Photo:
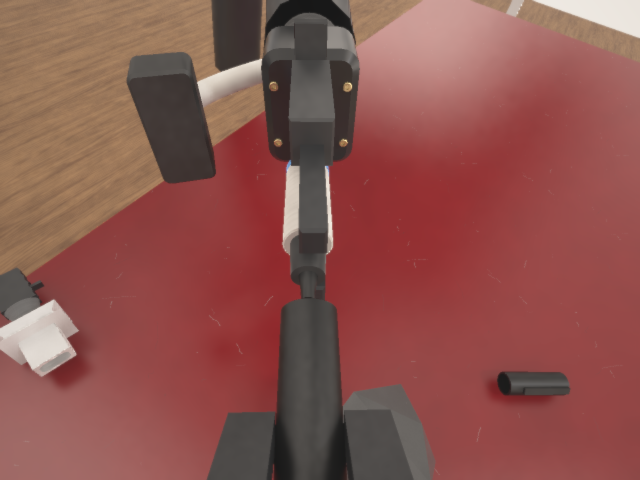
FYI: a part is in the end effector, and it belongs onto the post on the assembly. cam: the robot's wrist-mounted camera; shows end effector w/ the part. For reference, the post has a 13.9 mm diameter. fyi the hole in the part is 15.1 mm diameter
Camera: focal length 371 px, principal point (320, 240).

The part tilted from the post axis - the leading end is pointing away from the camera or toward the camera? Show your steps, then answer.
If it were straight, the part would be seen about 58° from end-on
It's seen about 63° from end-on
Its back end leans 63 - 58 = 5° away from the camera, so its leading end points toward the camera
Answer: Toward
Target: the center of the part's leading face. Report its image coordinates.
(309, 311)
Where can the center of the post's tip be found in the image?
(308, 300)
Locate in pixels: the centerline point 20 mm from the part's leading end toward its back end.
(309, 373)
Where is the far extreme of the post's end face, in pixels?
(308, 303)
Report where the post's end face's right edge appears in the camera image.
(314, 300)
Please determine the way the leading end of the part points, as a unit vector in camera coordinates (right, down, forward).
[-0.02, -0.79, 0.62]
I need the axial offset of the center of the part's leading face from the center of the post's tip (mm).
5.6
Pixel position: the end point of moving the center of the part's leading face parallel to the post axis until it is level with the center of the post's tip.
(308, 297)
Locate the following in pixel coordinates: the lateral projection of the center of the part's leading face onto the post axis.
(308, 314)
